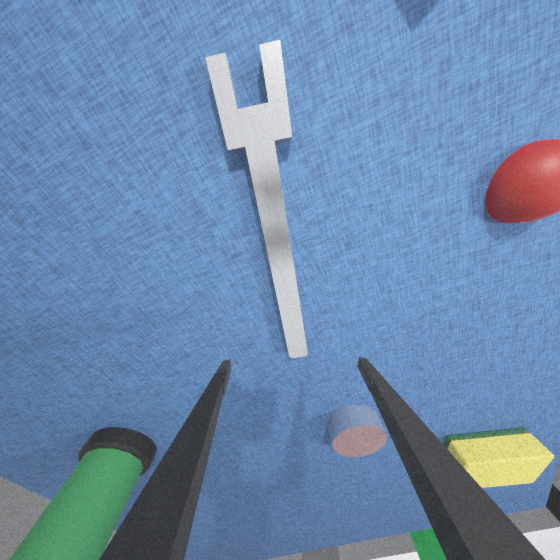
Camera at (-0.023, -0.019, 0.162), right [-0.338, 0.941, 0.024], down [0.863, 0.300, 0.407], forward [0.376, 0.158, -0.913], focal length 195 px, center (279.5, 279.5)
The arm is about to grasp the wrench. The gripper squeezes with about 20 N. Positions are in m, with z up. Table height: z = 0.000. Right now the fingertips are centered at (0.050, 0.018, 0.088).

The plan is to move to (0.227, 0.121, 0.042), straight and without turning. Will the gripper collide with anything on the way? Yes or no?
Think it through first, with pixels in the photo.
Path of the gripper's tip: (295, 362) to (317, 459)
Height above the table: 0.088 m to 0.042 m
Nothing is in the way.
Answer: No
